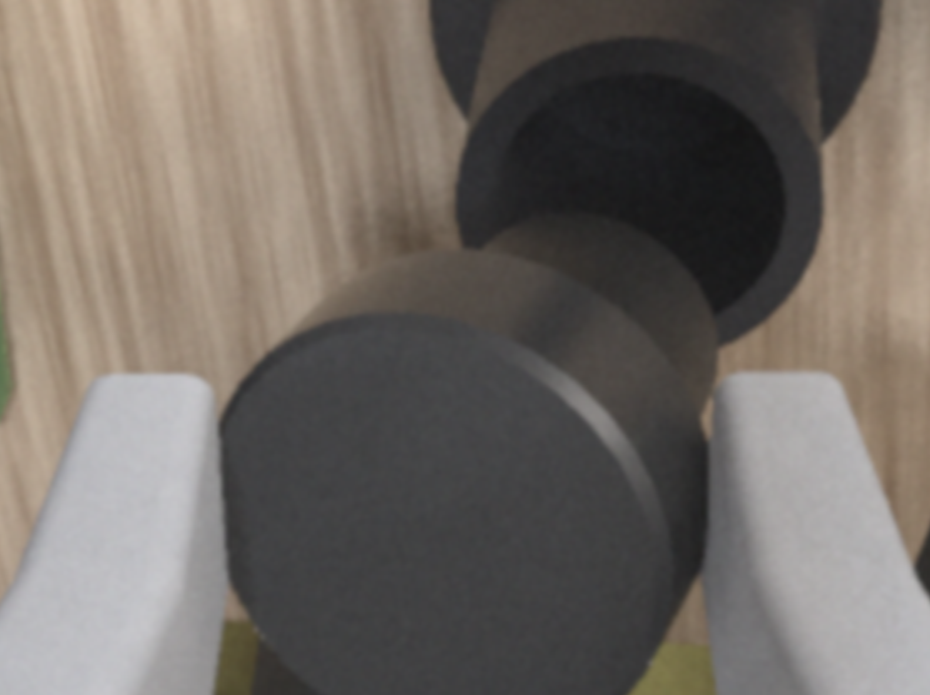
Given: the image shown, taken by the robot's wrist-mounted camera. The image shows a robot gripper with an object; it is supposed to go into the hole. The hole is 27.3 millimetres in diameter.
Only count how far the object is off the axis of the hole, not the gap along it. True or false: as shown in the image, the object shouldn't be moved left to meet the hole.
True
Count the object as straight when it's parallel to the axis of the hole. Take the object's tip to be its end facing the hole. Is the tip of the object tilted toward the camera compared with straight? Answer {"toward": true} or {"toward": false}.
{"toward": false}
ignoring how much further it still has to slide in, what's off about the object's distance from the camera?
it's too far
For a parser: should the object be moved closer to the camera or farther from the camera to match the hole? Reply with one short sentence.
It should be moved closer to the camera.
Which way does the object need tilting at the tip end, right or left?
Left
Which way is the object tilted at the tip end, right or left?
Right
